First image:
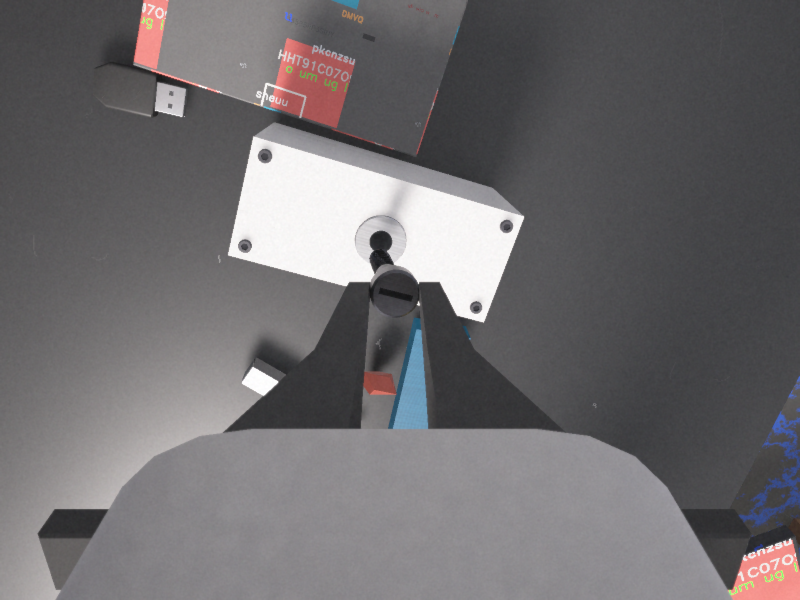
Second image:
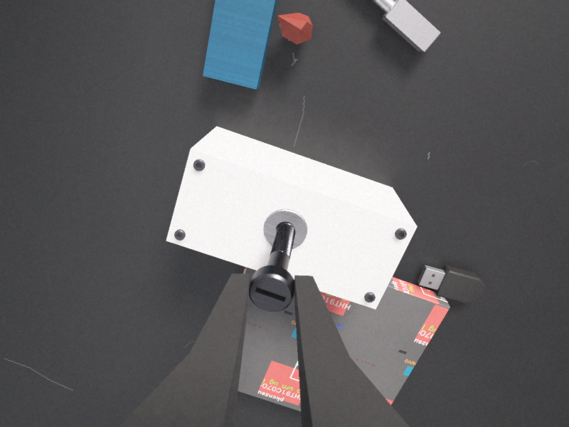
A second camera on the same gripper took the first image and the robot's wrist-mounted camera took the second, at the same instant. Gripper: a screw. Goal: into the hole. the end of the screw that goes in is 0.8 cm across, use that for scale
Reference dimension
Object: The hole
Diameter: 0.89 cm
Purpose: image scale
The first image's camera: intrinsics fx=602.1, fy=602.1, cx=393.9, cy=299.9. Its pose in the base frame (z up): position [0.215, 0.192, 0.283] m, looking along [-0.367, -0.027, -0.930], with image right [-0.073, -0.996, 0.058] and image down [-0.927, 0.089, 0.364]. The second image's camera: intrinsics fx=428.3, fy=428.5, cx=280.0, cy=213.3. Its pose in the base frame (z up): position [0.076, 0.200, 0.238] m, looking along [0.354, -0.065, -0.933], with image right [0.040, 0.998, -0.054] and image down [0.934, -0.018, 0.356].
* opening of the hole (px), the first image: x=380, y=241
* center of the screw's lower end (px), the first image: x=379, y=258
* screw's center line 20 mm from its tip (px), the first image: x=385, y=272
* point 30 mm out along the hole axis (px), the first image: x=384, y=266
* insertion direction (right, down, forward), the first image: [-0.06, -0.36, 0.93]
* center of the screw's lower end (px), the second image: x=286, y=230
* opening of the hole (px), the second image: x=285, y=230
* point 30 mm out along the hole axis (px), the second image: x=281, y=261
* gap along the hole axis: 9 mm
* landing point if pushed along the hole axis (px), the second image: x=287, y=222
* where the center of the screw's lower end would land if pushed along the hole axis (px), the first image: x=378, y=251

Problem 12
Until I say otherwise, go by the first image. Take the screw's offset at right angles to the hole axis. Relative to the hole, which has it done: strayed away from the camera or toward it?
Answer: away

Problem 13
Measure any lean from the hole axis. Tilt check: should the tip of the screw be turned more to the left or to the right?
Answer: right

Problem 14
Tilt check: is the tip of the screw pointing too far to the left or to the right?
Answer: left

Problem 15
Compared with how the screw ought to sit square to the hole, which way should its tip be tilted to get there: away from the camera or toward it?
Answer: Toward it

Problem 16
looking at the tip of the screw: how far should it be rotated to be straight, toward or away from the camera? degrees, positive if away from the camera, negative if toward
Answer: -3.4°

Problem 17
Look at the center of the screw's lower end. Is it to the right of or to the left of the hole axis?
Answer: left

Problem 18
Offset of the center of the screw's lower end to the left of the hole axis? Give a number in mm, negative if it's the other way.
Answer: 1

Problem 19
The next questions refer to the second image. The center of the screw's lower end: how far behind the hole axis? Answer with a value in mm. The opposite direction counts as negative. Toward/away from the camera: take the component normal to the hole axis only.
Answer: -4
